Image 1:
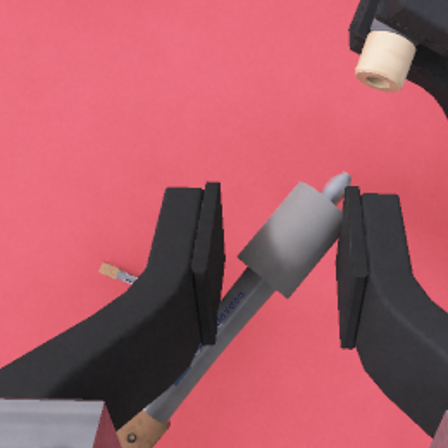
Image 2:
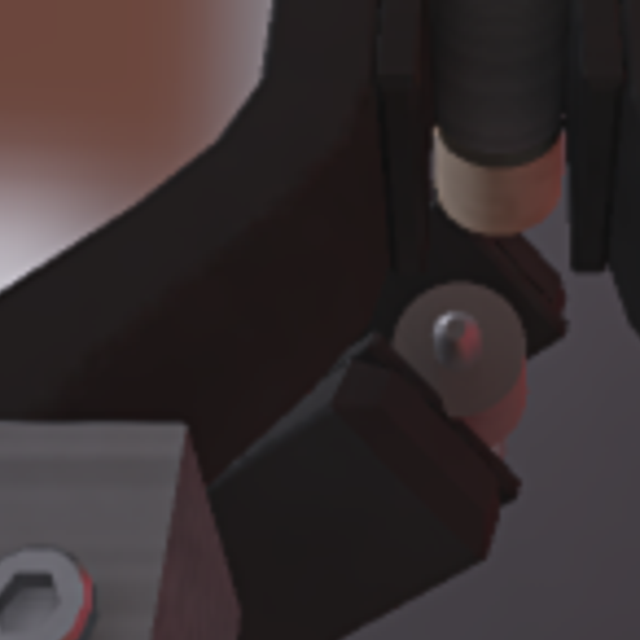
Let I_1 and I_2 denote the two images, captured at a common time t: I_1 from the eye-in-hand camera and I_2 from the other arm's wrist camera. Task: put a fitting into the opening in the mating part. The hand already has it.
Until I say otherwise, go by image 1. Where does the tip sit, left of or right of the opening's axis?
Right
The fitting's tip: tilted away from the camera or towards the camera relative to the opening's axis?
Away
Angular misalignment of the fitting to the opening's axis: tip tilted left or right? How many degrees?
Right, 20°
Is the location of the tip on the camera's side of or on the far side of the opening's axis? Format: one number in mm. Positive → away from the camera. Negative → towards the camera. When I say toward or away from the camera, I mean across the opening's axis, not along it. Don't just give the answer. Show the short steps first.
Image 1: tip at [347, 175], opening at [377, 82]
Image 2: tip at [455, 329], opening at [499, 188]
Let g be the gap along the axis, d the offset away from image 1's camera, and s the offset to the right in image 1
s ≈ 0.6 mm
In image 1 it looks 15.3 mm out along the axis: 0.95 g + 0.32 d = 15.3
In image 2 it looks -3.4 mm across the axis (right is positive): 0.96 d - 0.29 s = -3.4
Solving: g = 17.2 mm, d = -3.4 mm
=> -3.4
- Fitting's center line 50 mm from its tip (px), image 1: [147, 415]
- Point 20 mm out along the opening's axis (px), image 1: [337, 191]
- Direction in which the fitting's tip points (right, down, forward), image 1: [0.64, -0.77, 0.09]
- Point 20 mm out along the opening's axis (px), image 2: [498, 353]
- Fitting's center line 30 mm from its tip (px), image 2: [471, 409]
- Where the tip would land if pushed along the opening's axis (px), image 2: [450, 184]
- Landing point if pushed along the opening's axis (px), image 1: [383, 77]
